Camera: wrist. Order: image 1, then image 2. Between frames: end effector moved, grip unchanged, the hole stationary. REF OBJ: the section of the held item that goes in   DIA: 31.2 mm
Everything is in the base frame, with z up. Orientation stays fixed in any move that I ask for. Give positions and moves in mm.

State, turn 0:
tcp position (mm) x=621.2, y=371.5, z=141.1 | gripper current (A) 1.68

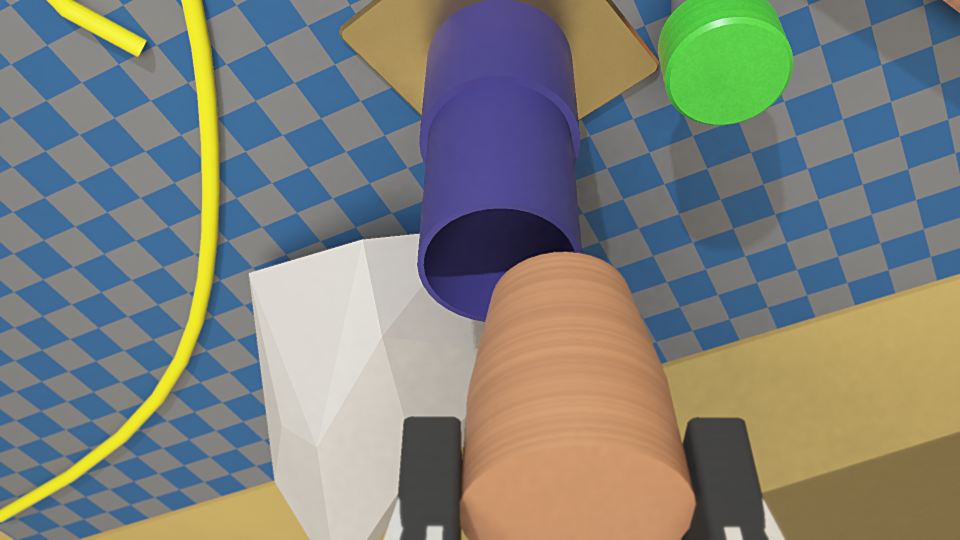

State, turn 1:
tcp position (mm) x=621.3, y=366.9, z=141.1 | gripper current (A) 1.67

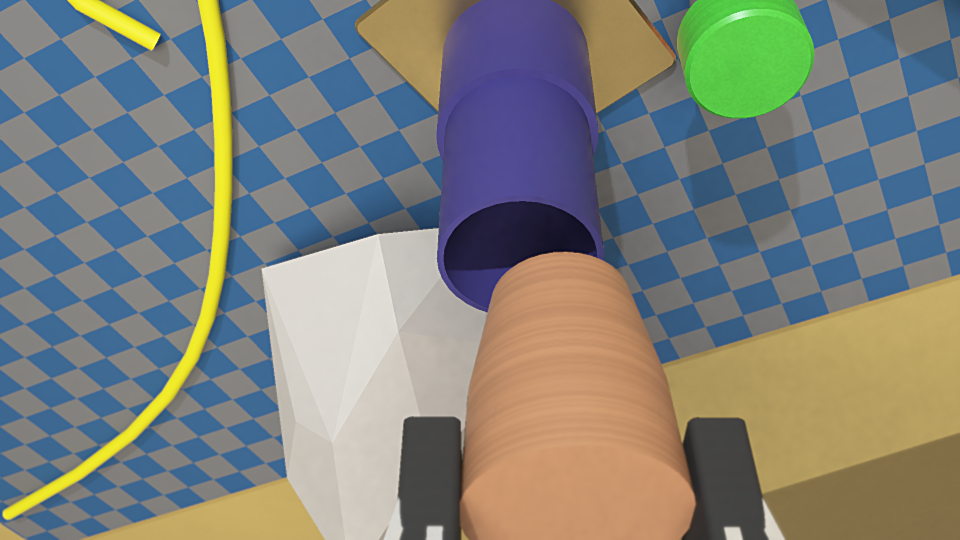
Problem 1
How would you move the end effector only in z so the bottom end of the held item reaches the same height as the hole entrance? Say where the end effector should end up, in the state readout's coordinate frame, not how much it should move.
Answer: x=621.3, y=366.9, z=109.8
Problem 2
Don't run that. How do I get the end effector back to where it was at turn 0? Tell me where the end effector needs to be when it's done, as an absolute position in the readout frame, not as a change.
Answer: x=621.2, y=371.5, z=141.1
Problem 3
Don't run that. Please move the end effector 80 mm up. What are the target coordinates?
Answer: x=621.3, y=366.9, z=221.1
